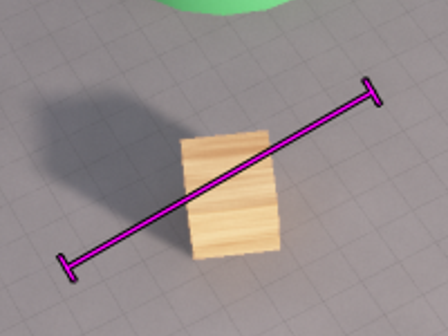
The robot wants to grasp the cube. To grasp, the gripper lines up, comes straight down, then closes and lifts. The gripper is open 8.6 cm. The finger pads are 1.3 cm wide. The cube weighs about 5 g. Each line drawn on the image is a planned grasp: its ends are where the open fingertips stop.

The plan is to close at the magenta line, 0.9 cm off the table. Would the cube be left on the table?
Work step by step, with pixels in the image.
Open fingertips: (66, 268) and (372, 92)
Way in: clear.
The fingers overlap it by 1.2 cm from their tips.
Width at the pads: 2.4 cm
Once gripped, the pads press on it about 10° from head-on.
Weight: about 5 g
Center of mass: (230, 195), 0.6 cm horizontally from the middle of where it's gripped
The pads can hold that.
Answer: No.
